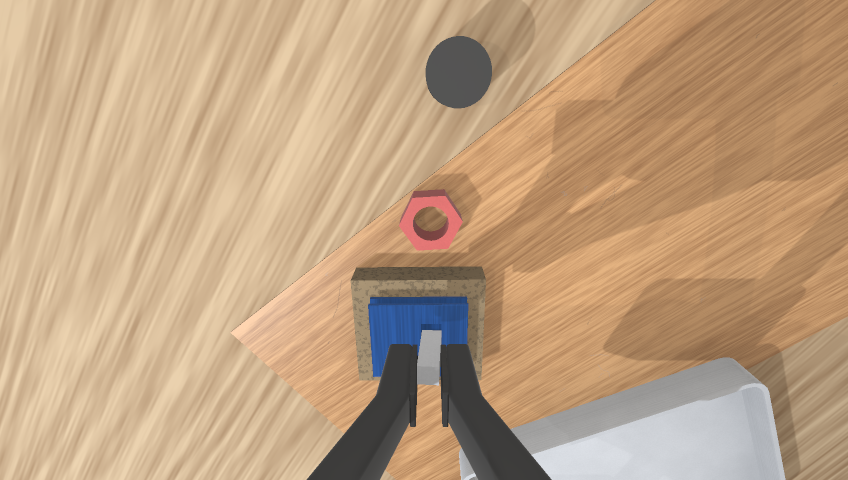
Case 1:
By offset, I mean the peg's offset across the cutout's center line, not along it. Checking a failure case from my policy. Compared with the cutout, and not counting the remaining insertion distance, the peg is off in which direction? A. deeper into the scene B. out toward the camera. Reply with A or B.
B
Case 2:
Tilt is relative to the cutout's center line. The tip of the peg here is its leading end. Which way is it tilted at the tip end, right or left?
right
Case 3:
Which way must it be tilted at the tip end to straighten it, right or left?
left
